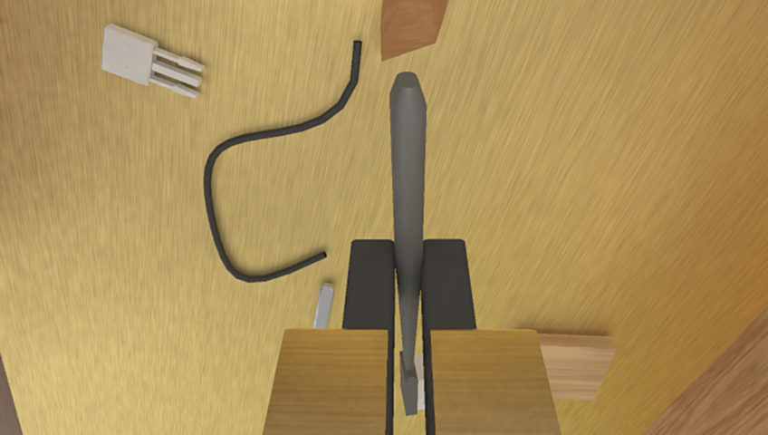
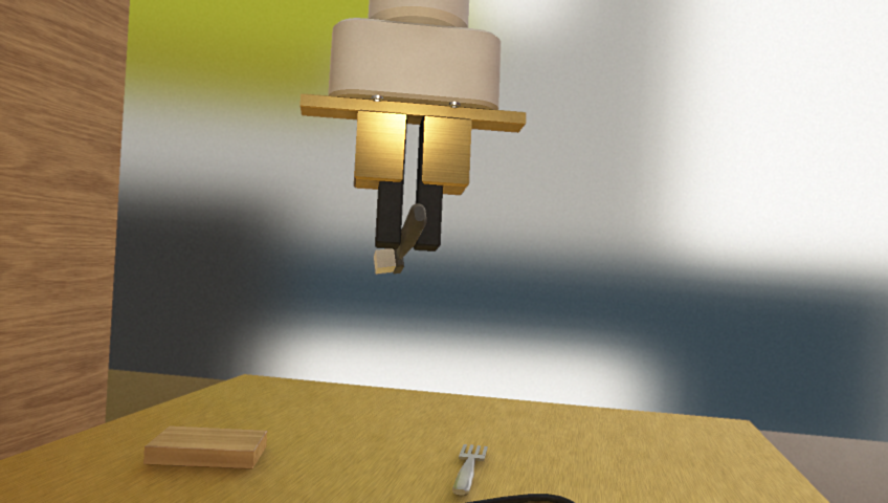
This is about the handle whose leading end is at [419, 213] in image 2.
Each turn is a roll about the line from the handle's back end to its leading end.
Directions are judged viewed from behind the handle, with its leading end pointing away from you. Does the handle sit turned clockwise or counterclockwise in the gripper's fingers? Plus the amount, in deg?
clockwise, 10°
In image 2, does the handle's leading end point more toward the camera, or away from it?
toward
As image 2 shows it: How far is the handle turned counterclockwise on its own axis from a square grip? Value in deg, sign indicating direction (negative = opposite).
10
